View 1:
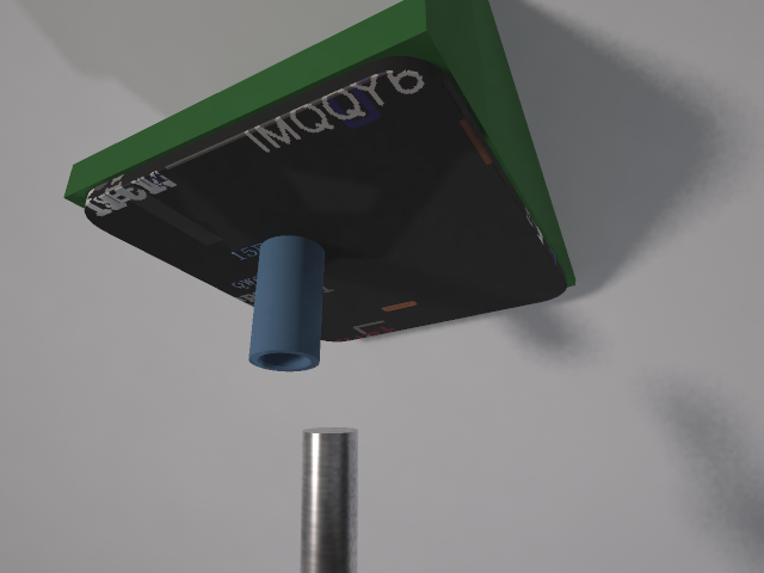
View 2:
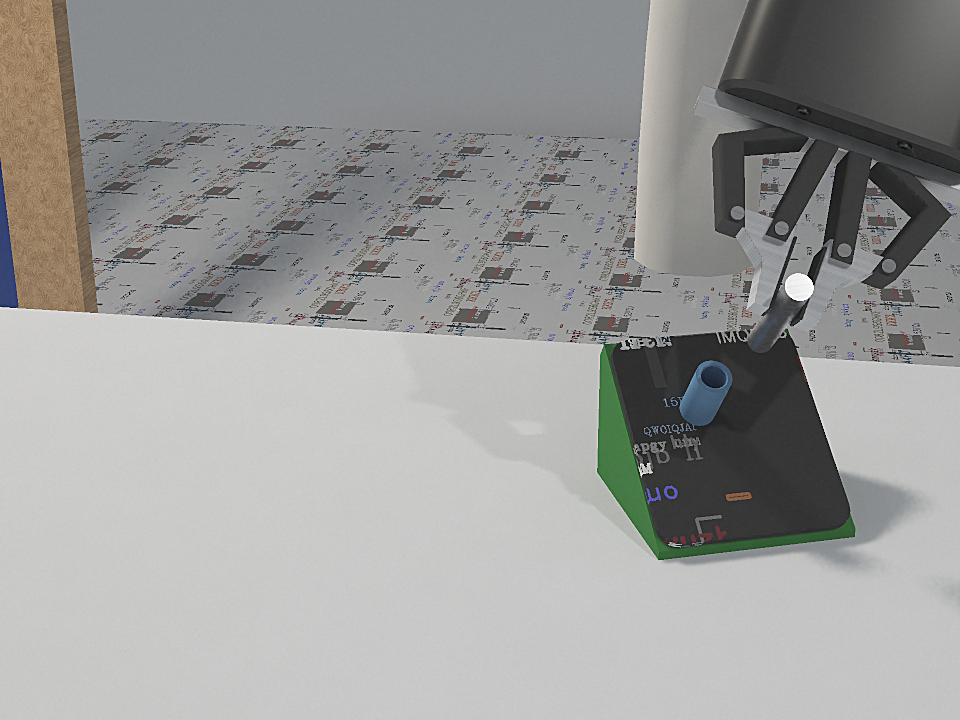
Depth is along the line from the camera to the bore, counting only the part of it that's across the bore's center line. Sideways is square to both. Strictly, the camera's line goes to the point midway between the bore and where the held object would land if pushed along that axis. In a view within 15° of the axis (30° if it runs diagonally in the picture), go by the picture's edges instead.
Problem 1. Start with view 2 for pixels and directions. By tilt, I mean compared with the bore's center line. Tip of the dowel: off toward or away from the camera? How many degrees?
Away, 17°
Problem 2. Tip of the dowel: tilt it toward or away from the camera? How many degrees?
Toward, 17°
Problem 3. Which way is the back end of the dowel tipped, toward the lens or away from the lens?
Toward the lens
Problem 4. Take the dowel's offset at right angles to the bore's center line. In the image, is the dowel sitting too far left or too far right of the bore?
Right
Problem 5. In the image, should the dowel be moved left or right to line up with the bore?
Left
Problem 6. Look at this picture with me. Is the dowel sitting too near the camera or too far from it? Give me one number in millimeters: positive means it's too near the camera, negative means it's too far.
-12 mm
